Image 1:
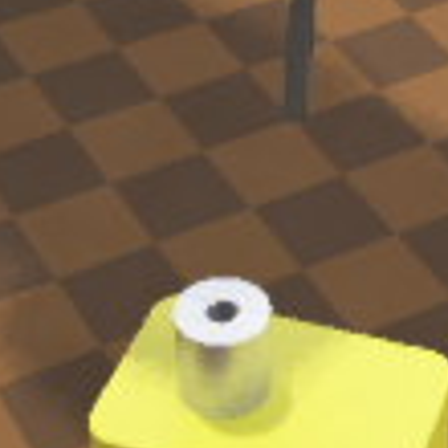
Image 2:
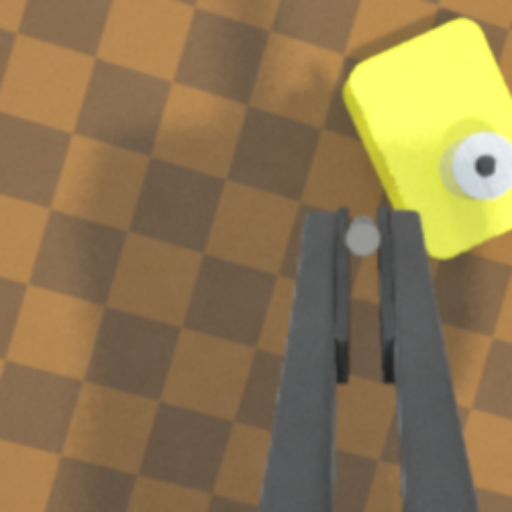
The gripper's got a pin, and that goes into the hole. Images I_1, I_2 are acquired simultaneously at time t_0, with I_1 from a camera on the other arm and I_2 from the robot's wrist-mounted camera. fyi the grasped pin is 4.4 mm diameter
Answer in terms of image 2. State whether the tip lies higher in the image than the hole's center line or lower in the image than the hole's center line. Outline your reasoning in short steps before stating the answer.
Tip at x=362, y=225, hole at x=486, y=165
Gap along the axis ≈ 15.1 mm
Pushed straight in, it lands at x=355, y=223
Its miss has a component of 58.1 px toward the bottom of the picture
Scale that way ≈ 4.37 px/mm
Offset = 58.1 / 4.37 = 13.3 mm
So: lower

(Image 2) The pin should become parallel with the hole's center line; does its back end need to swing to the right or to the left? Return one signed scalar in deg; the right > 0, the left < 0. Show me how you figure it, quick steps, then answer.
Tip at x=362, y=225
50 mm back along its center line: x=363, y=234
If it were straight, that would be at x=399, y=235
The difference has a component of 36.2 px to the left
At about 6.69 px/mm, that's 36.2 / 6.69 = 5.4 mm
Its back end leans asin(5.4 / 50) = 6° that way, so its tip points to the right
So: +6

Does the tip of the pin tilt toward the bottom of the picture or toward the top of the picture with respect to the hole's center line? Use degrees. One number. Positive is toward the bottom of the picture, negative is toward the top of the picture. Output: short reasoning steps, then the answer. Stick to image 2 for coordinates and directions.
Tip at x=362, y=225
50 mm back along its center line: x=363, y=234
If it were straight, that would be at x=399, y=235
The difference has a component of 1.7 px toward the top of the picture
At about 6.74 px/mm, that's 1.7 / 6.74 = 0.3 mm
Its back end leans asin(0.3 / 50) = 0° that way
So: 0

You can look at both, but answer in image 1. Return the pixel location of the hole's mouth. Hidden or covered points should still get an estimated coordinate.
x=221, y=310

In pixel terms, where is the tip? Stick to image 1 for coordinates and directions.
x=293, y=115

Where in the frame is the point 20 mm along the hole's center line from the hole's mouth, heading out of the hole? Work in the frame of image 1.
x=218, y=213

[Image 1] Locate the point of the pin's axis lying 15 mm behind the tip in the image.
x=300, y=38

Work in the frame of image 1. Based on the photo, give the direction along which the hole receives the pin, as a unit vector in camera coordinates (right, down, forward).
[-0.01, 0.86, 0.51]

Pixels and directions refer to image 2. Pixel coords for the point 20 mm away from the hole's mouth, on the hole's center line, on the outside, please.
x=511, y=161

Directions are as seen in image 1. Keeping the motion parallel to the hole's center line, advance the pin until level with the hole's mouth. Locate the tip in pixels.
x=294, y=185
